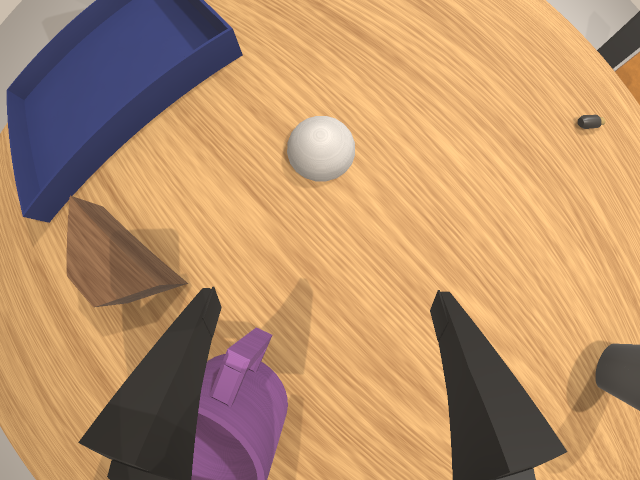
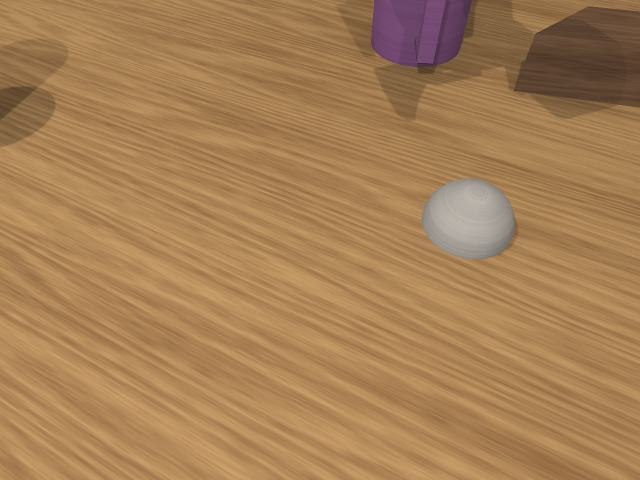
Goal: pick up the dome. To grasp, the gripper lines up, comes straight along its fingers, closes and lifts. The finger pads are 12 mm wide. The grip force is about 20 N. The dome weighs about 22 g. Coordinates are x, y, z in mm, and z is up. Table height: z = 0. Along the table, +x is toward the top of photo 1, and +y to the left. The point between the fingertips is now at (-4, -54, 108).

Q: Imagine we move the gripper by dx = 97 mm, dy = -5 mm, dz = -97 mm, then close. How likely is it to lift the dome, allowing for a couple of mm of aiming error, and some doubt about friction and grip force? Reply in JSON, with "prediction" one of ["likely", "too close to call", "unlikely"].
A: {"prediction": "too close to call"}

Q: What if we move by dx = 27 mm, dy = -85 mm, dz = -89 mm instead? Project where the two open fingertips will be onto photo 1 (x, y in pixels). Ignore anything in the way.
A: (392, 246) and (497, 247)

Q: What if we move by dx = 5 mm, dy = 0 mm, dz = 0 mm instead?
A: (218, 285) and (433, 288)

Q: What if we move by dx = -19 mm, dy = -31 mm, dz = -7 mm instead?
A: (302, 345) and (493, 338)

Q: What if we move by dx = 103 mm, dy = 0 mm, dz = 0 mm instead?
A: (236, 63) and (413, 63)
